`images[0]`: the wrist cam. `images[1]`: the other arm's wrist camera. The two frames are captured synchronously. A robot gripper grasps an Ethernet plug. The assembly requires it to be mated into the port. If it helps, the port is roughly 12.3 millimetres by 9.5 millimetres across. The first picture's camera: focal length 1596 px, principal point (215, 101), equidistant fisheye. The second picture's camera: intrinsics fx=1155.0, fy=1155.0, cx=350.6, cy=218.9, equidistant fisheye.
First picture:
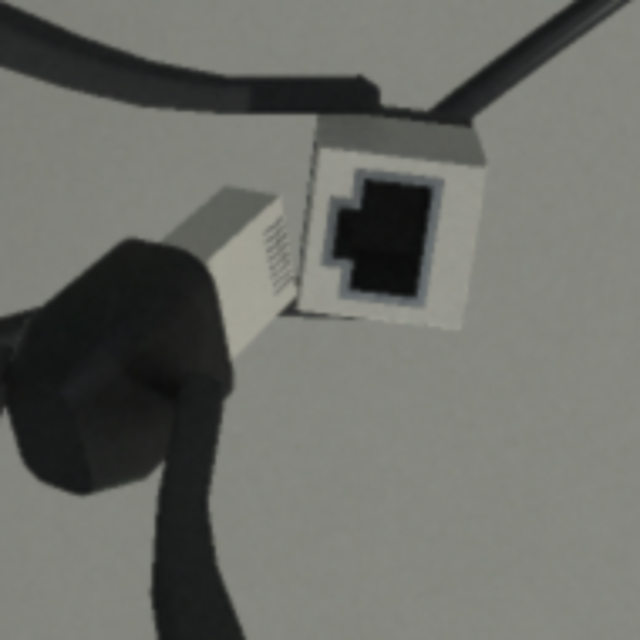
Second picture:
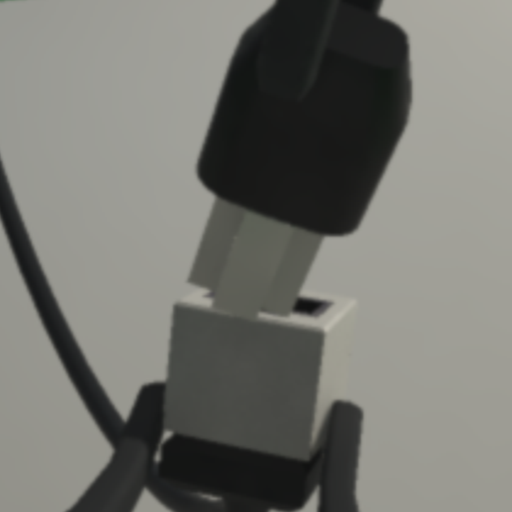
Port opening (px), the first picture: (390, 239)
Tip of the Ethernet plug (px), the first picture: (262, 239)
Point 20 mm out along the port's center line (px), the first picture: (396, 304)
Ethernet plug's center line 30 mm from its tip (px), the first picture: (79, 406)
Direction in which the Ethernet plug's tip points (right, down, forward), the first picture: [0.56, -0.43, 0.71]
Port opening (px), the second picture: (269, 299)
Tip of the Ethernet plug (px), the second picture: (243, 281)
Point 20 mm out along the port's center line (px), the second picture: (289, 136)
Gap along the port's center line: 4.8 mm
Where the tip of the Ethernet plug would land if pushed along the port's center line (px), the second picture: (238, 323)
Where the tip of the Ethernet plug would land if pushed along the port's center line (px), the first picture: (264, 225)

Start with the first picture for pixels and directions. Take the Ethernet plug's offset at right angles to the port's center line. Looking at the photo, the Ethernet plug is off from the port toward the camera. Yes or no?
Yes

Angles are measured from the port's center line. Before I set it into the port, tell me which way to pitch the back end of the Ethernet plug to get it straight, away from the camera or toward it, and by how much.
Toward the camera by 18°

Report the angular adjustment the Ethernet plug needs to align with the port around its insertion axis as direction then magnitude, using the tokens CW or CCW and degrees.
CW 11

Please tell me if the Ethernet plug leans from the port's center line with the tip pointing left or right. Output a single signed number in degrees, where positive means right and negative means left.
29
